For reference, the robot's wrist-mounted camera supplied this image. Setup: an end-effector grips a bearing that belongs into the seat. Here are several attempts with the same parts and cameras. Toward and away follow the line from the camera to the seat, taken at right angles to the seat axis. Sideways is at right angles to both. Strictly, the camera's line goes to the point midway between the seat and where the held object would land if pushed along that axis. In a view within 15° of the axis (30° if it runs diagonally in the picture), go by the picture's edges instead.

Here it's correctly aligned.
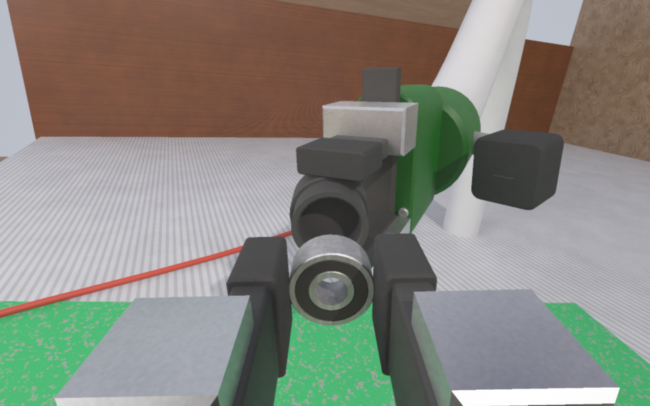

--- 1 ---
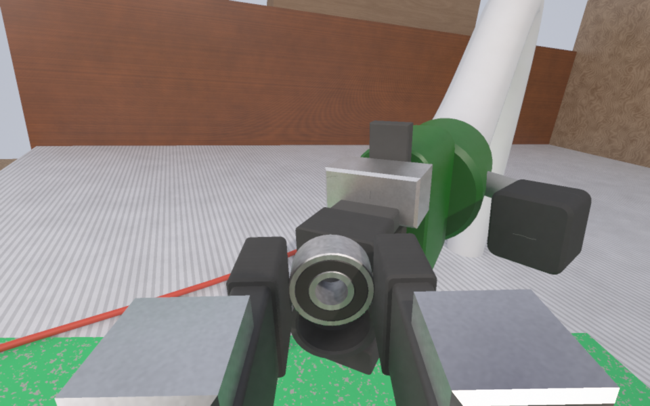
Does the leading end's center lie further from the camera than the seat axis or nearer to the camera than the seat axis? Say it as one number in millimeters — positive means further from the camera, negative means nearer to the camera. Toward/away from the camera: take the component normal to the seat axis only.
-18.4
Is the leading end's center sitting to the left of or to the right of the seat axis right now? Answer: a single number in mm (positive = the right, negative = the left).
-0.5
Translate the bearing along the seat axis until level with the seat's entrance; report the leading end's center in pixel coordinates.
[330, 268]

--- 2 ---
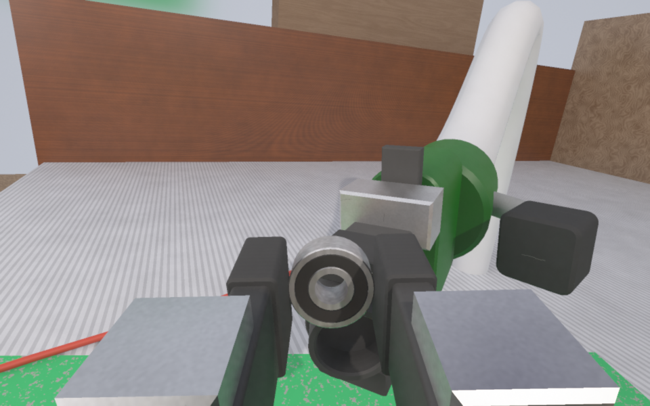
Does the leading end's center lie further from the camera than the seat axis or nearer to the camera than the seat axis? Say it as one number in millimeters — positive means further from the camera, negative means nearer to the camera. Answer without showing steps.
-24.9
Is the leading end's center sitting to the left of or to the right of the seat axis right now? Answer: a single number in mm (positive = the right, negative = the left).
-4.3
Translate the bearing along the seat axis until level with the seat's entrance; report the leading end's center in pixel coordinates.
[331, 270]

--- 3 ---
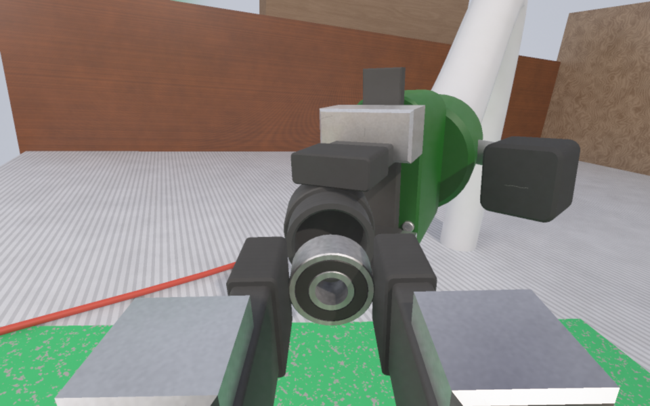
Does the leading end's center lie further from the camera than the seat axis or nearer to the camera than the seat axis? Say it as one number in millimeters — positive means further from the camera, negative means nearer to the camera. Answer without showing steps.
2.6
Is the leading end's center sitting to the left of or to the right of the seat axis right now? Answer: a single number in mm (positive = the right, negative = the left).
-0.4
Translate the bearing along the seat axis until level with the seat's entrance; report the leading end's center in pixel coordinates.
[329, 254]

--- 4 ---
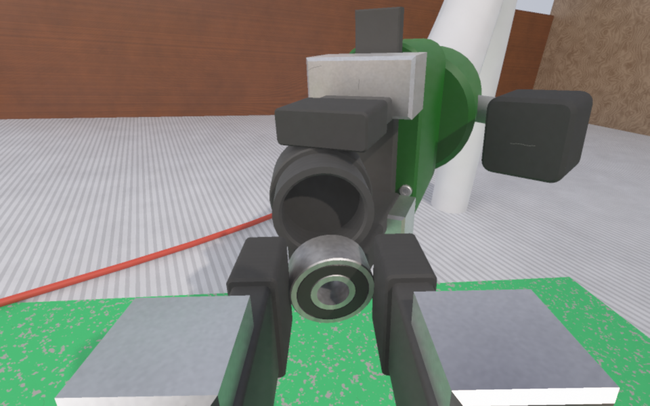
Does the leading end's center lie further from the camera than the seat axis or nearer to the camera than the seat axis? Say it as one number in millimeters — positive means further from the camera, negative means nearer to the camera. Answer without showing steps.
14.2
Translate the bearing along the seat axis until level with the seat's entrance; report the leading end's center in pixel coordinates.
[327, 263]

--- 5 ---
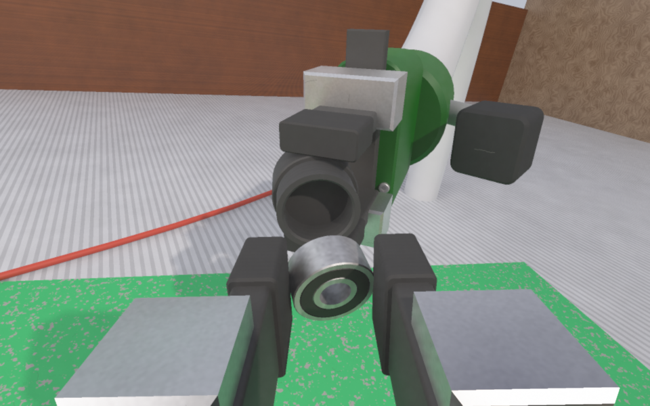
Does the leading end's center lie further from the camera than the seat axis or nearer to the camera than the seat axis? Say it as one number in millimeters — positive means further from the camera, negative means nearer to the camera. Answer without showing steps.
4.7
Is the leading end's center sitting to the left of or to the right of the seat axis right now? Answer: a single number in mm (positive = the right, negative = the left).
-1.0
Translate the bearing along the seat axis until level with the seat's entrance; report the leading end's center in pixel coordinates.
[318, 226]

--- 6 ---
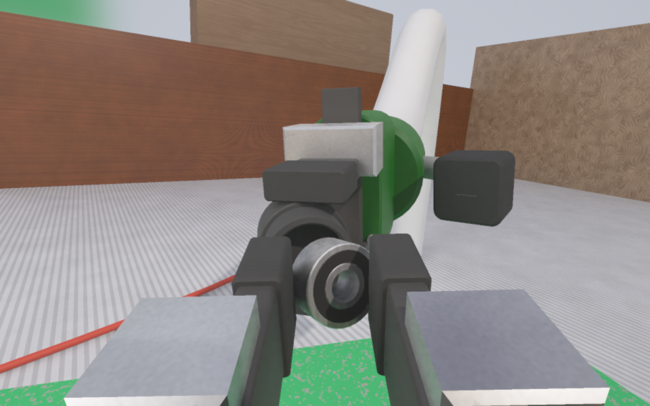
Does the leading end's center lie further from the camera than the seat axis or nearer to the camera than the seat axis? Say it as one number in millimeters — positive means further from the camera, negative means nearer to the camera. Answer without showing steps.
2.2
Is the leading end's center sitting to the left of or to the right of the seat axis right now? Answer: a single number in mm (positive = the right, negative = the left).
2.1
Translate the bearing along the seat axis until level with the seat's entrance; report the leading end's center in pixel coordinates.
[320, 264]

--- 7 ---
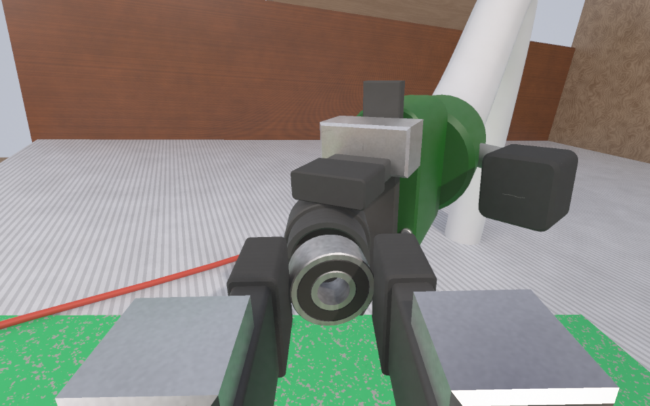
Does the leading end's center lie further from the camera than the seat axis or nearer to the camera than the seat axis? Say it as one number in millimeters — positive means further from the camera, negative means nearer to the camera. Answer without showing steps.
-4.4
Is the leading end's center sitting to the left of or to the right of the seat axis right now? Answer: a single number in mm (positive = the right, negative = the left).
-0.1
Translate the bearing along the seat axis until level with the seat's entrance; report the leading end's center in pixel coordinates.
[327, 247]
